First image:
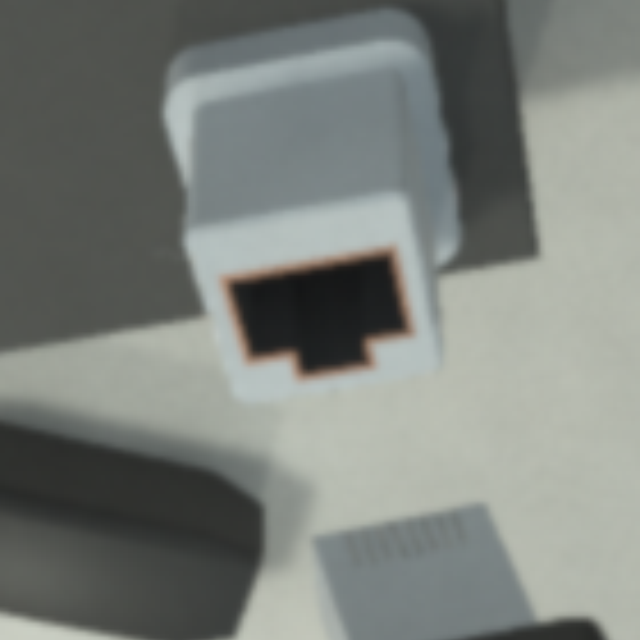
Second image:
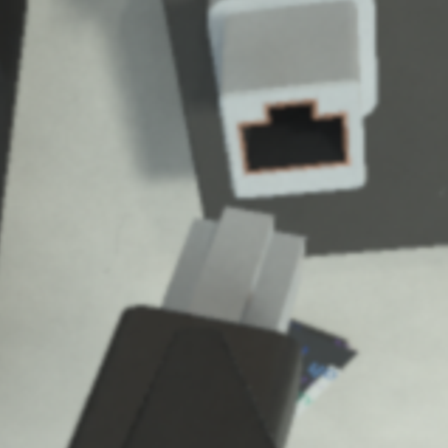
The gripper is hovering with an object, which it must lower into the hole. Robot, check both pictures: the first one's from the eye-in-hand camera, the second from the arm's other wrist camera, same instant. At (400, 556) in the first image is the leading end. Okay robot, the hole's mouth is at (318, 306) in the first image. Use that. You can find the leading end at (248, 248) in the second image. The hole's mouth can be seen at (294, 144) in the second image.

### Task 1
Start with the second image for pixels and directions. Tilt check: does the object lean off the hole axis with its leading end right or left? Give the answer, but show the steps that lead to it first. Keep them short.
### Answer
Leading end at (248, 248)
10 mm back along its center line: (224, 319)
If it were straight, that would be at (246, 319)
The difference has a component of 21.9 px left
At about 10.07 px/mm, that's 21.9 / 10.07 = 2.2 mm
Its back end leans asin(2.2 / 10) = 13° that way, so its leading end points right
Answer: right
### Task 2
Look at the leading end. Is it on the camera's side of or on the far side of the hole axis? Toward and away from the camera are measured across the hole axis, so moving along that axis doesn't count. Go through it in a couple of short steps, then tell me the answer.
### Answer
The second image: leading end at (248, 248), hole at (294, 144)
The first image: leading end at (400, 556), hole at (318, 306)
Let g be the gap along the axis, d the offset away from the second image's camera, and s the offset to the right in the second image
s ≈ -4.8 mm
In the second image it looks 10.3 mm out along the axis: 0.62 g + 0.78 d + 0.02 s = 10.3
In the first image it looks 15.7 mm out along the axis: 0.59 g - 0.81 d + 0.08 s = 15.7
Solving: g = 21.8 mm, d = -4.0 mm
Answer: camera's side
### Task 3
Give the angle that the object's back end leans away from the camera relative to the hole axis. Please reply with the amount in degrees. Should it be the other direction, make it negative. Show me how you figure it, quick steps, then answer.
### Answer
Leading end at (248, 248)
10 mm back along its center line: (224, 319)
If it were straight, that would be at (246, 319)
The difference has a component of 2.7 px away from the camera
At about 6.96 px/mm, that's 2.7 / 6.96 = 0.4 mm
Its back end leans asin(0.4 / 10) = 2° that way, so its leading end points towards the camera
Answer: 2
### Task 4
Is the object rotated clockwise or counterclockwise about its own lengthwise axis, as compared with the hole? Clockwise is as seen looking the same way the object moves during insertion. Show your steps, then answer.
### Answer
Across its leading end, its midline runs from (195, 238) to (303, 258)
Matched to the hole, that would run from (195, 244) to (303, 252)
So it's rolled about 8° clockwise
Answer: clockwise
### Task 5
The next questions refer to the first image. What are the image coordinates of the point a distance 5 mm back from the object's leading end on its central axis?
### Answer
(419, 605)
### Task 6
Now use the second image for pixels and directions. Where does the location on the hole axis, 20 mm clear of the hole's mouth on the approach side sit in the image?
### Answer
(293, 264)
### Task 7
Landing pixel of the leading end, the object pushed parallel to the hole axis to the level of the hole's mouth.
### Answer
(253, 115)
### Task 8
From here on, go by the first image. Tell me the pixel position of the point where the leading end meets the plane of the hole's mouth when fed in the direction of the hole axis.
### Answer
(390, 348)
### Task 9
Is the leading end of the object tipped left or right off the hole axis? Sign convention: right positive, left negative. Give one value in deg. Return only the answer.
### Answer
-12
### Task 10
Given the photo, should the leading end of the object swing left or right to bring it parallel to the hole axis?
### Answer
right
